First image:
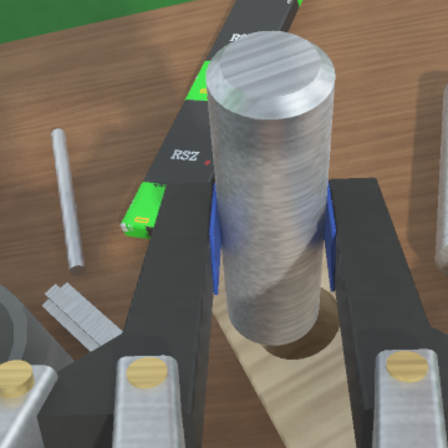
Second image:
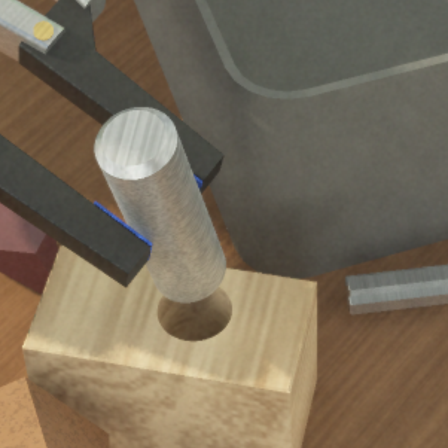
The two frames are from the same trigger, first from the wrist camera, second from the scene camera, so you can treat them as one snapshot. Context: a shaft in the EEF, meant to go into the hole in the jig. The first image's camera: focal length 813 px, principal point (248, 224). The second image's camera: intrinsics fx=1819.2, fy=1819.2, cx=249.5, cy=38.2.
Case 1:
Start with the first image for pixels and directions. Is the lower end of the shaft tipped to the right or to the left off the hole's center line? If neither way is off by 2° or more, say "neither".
left
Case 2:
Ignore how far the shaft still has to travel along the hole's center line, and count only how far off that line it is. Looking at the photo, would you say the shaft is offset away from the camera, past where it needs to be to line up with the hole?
No
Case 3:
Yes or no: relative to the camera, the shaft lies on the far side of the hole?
No
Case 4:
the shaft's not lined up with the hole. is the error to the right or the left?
to the left
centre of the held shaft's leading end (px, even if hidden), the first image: (273, 311)
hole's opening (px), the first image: (297, 320)
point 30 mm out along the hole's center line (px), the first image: (259, 231)
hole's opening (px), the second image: (194, 310)
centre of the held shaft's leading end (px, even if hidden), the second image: (190, 272)
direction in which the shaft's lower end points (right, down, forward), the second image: [0.17, 0.56, 0.81]
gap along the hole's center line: 9 mm
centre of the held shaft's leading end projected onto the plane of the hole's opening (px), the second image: (192, 296)
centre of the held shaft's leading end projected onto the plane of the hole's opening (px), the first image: (284, 334)
